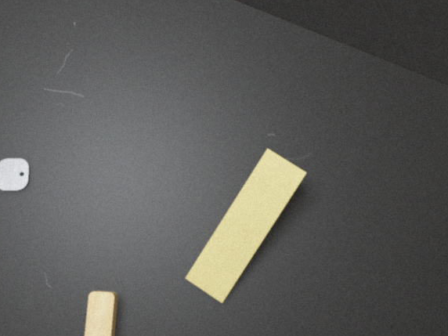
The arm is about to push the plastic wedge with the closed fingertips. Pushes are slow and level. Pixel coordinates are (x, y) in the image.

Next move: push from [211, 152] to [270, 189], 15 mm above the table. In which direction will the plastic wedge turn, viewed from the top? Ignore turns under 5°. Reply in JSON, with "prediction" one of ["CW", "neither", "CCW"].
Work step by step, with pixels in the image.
In the image, it goes mostly right.
The center of mass is at [254, 210].
The push's line passes above the center of mass.
Pushing right, above the center of mass, turns it clockwise.
Answer: {"prediction": "CW"}
